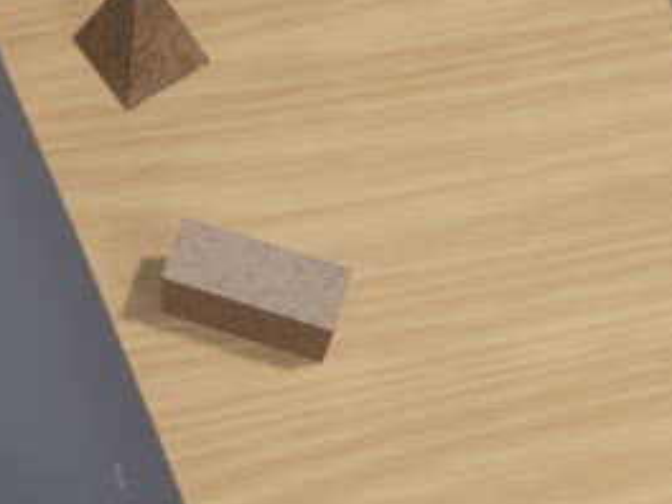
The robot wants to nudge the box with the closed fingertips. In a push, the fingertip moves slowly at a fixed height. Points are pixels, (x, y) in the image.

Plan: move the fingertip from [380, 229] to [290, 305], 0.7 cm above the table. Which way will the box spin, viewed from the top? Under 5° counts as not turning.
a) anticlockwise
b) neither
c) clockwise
c
